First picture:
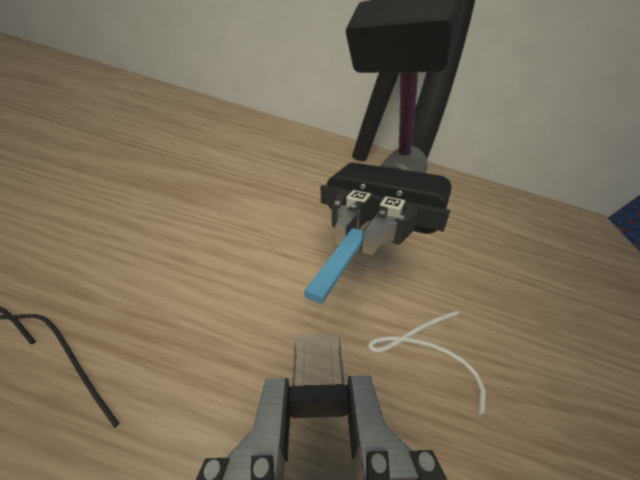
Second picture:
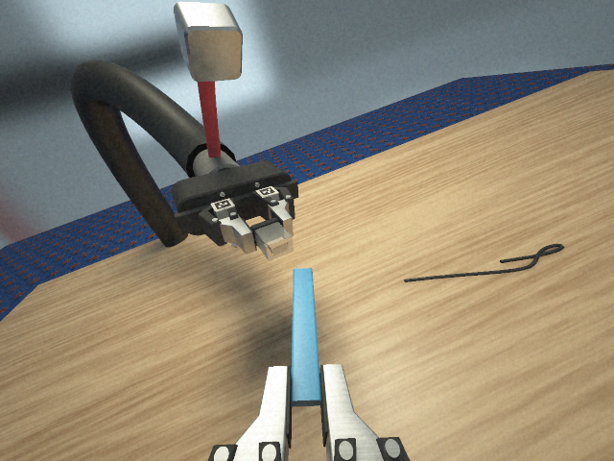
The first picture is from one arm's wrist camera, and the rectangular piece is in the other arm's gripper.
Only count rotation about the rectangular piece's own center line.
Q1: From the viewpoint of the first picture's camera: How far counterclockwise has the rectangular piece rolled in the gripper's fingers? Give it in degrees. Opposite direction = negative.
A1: 0

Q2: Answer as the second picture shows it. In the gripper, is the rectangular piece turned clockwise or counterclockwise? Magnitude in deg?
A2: 0°
